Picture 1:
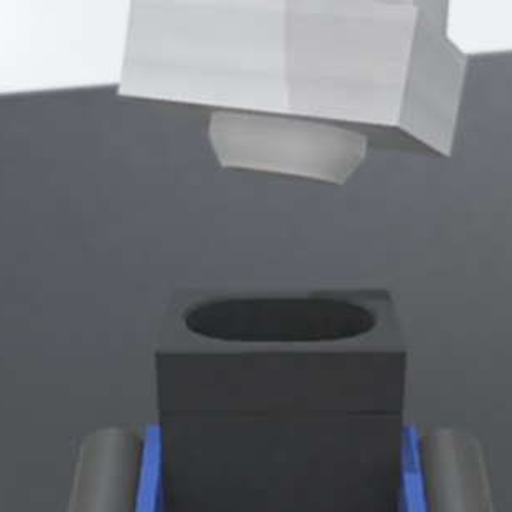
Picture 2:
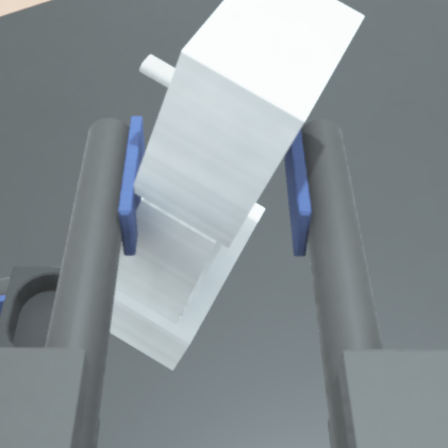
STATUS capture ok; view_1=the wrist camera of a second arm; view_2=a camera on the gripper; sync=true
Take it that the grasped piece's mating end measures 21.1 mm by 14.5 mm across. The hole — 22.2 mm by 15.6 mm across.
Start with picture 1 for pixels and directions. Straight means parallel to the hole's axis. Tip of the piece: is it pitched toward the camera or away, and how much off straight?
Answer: Toward, 17°
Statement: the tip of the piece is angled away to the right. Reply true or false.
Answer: false
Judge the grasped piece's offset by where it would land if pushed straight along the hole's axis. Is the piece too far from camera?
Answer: Yes
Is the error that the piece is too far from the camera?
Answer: Yes
